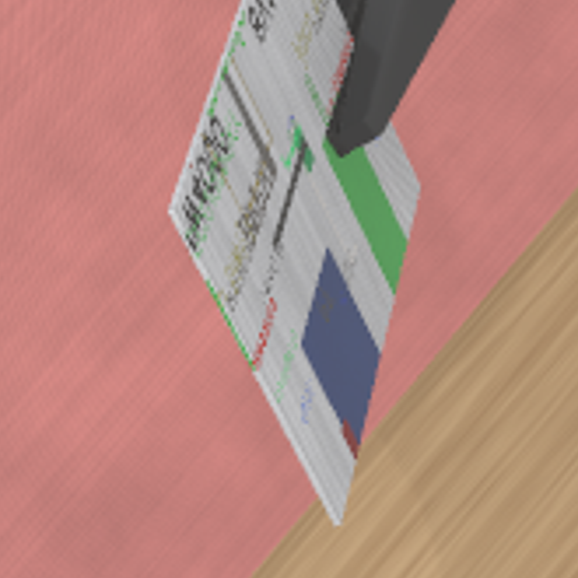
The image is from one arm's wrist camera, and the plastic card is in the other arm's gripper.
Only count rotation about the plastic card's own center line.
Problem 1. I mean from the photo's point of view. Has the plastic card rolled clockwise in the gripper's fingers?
yes
